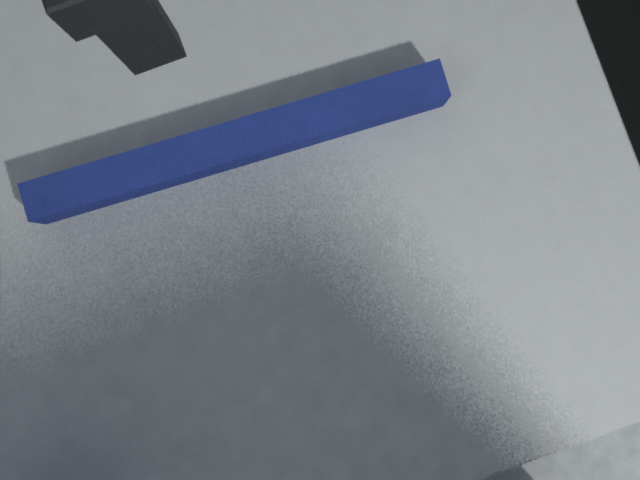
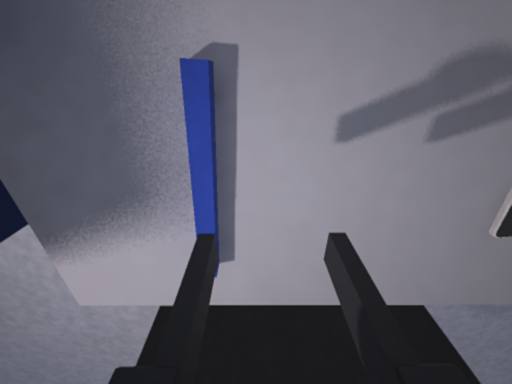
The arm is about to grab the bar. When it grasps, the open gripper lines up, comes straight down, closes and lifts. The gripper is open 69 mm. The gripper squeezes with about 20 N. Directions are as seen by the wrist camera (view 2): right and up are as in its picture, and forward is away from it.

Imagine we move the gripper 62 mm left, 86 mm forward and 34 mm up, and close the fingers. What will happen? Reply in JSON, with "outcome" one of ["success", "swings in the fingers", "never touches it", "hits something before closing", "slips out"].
{"outcome": "success"}

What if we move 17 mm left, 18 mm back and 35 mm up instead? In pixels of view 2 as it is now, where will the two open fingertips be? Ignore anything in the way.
(180, 192) and (306, 191)

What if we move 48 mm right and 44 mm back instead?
(309, 273) and (470, 272)

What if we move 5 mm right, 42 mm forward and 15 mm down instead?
(232, 252) and (315, 251)

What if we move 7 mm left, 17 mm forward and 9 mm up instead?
(210, 228) and (307, 227)
